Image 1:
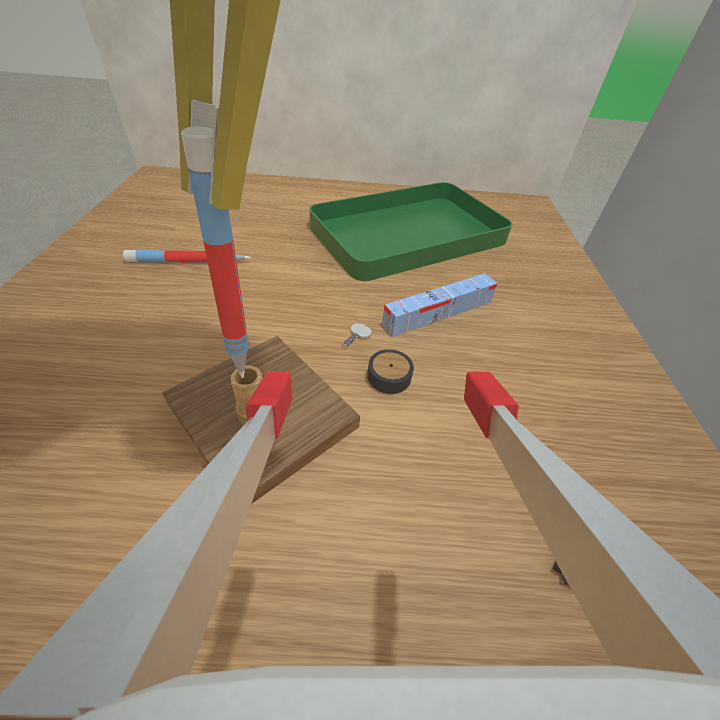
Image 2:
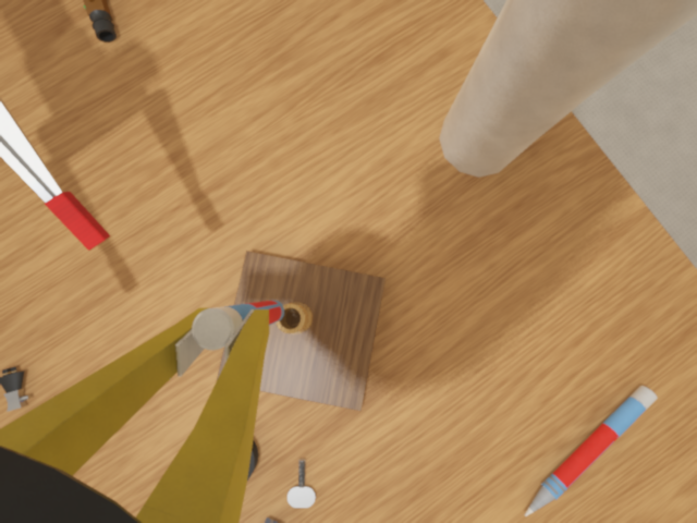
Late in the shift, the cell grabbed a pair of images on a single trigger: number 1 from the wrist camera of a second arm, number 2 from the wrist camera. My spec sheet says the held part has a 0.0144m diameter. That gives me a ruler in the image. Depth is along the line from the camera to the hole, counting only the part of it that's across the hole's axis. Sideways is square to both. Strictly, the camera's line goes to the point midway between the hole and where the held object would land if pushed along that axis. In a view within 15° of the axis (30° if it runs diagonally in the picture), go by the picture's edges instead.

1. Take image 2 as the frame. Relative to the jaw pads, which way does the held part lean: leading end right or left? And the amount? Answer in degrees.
0 degrees
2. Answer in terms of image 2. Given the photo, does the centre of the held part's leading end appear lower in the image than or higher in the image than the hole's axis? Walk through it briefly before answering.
Leading end at (279, 309), hole at (290, 318)
Gap along the axis ≈ 9.4 mm
Pushed straight in, it lands at (281, 309)
Its miss has a component of 9.1 px toward the top of the picture
Scale that way ≈ 1.38 px/mm
Offset = 9.1 / 1.38 = 6.6 mm
=> higher
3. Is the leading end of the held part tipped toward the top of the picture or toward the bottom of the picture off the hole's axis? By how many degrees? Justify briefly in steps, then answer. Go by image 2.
Leading end at (279, 309)
50 mm back along its center line: (266, 313)
If it were straight, that would be at (266, 308)
The difference has a component of 4.6 px toward the bottom of the picture
At about 1.72 px/mm, that's 4.6 / 1.72 = 2.7 mm
Its back end leans asin(2.7 / 50) = 3° that way, so its leading end points toward the top of the picture
=> 3 degrees up
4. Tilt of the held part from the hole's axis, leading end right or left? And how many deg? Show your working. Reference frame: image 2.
Leading end at (279, 309)
50 mm back along its center line: (266, 313)
If it were straight, that would be at (266, 308)
The difference has a component of 0.0 px left
At about 1.71 px/mm, that's 0.0 / 1.71 = 0.0 mm
Its back end leans asin(0.0 / 50) = 0° that way
=> 0 degrees
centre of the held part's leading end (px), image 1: (242, 377)
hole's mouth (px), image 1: (246, 376)
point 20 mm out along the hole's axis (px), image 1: (241, 356)
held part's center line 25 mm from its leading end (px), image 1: (237, 350)
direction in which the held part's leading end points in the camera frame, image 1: [-0.09, 0.72, 0.69]
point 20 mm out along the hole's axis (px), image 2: (286, 318)
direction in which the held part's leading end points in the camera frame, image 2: [-0.01, 0.07, 1.00]
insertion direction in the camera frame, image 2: [-0.01, 0.13, 0.99]
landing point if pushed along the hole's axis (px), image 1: (244, 386)
